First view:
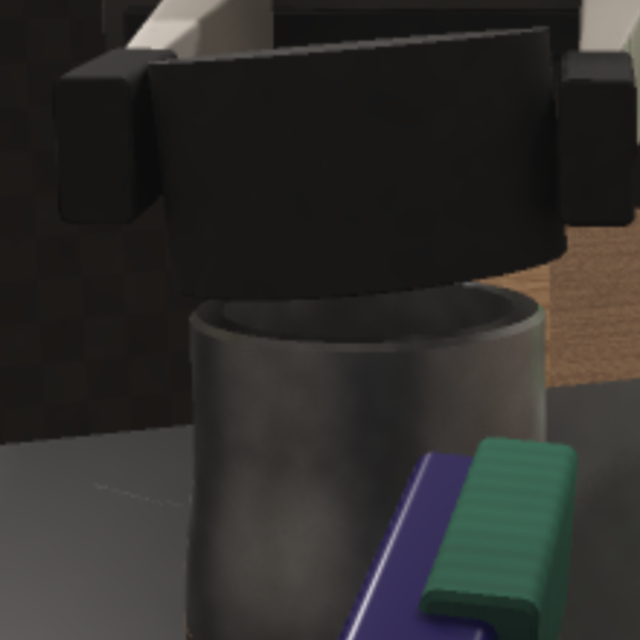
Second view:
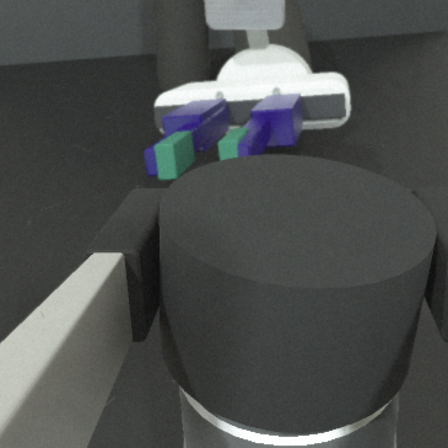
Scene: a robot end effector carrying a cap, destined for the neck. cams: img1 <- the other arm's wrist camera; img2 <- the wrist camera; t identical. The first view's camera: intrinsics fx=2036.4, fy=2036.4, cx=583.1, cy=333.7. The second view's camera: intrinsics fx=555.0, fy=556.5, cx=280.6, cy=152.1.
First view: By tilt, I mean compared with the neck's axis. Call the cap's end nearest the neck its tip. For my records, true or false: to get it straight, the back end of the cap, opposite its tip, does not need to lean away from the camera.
True
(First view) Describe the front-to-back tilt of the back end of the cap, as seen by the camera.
Leaning away from the camera
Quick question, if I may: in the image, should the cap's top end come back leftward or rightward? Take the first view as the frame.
It should come back 5° rightward.
